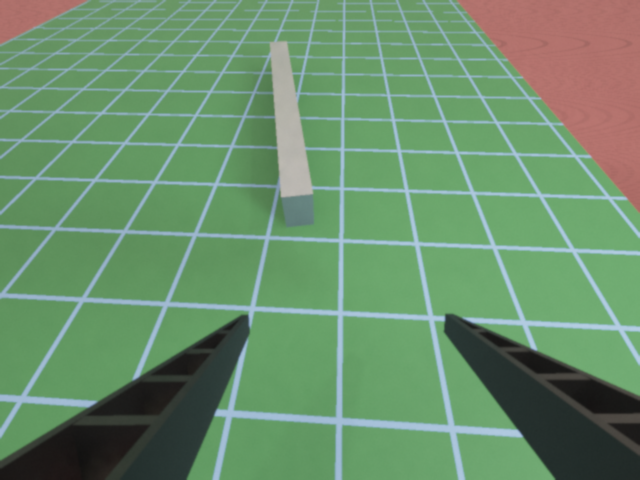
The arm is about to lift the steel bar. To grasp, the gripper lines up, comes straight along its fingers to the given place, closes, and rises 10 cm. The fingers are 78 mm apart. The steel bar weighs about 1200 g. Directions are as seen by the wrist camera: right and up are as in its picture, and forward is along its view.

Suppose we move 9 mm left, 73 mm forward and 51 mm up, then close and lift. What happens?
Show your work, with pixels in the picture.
Open fingertips: (264, 214) and (380, 213)
Their height above the table: 11 mm
Way in: clear.
The fingers overlap it by 7 mm from their tips.
They meet a corner or a slope.
That's too steep for friction to hold.
Answer: It slips out as the fingers close.
